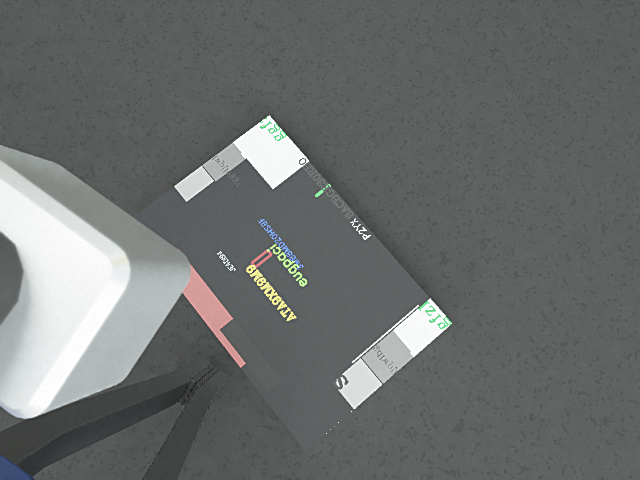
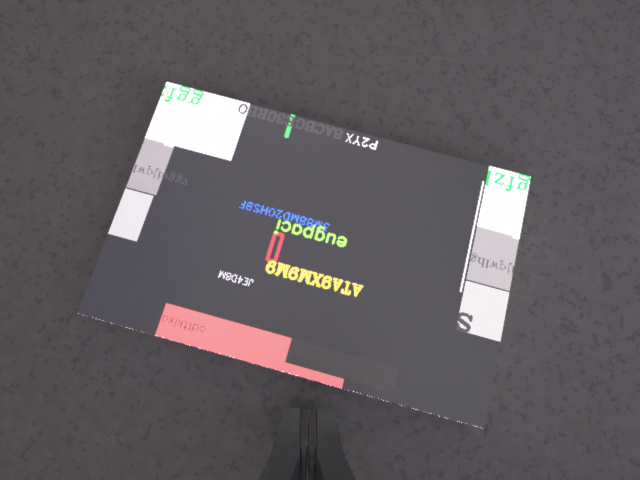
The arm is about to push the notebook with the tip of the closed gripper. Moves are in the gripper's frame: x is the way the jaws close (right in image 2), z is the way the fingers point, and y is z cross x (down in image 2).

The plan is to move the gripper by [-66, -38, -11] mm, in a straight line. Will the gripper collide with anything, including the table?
No.

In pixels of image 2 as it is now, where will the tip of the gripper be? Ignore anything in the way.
[86, 336]

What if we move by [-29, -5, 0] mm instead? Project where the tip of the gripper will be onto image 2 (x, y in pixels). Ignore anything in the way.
[223, 412]
